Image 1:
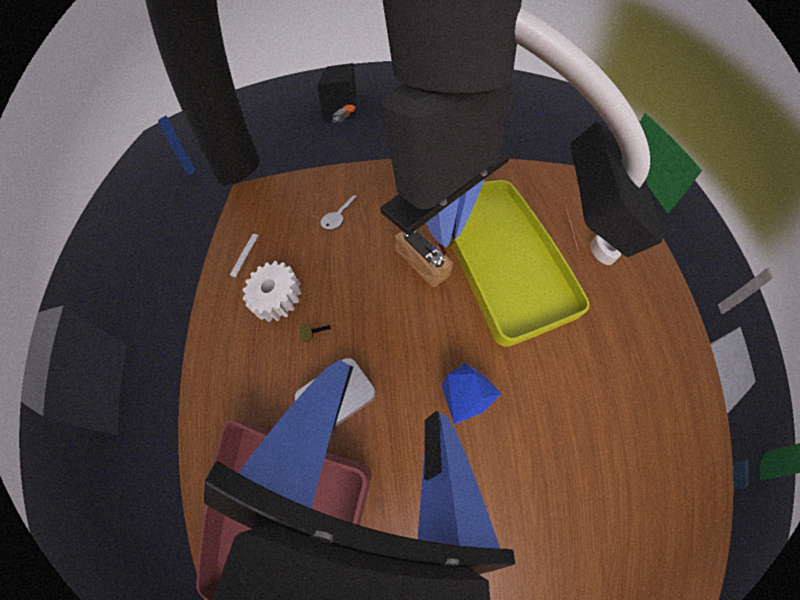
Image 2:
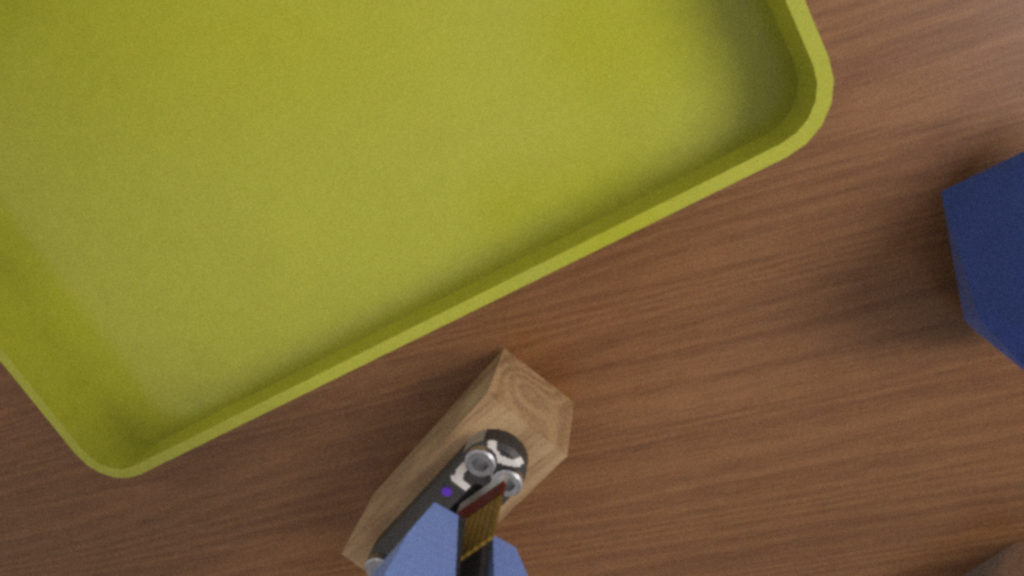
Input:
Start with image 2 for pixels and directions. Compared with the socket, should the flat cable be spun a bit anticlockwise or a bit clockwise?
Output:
anticlockwise
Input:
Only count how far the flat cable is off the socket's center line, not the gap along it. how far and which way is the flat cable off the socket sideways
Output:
3 mm right
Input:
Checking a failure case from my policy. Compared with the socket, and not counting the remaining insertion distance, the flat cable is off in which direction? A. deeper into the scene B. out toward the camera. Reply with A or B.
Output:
B
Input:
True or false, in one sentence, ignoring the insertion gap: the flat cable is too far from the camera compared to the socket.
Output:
False, it is not too far from the camera.
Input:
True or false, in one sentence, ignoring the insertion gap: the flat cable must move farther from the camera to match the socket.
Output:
True, it must move farther from the camera.
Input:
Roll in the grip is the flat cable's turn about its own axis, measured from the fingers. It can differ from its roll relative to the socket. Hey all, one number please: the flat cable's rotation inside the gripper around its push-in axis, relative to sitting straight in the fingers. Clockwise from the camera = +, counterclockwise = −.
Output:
19°
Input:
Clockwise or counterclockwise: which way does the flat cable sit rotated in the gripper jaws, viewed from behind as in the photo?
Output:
Clockwise
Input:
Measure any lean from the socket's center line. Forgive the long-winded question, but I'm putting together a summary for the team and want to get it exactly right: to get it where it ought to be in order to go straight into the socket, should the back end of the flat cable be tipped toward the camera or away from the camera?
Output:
Away
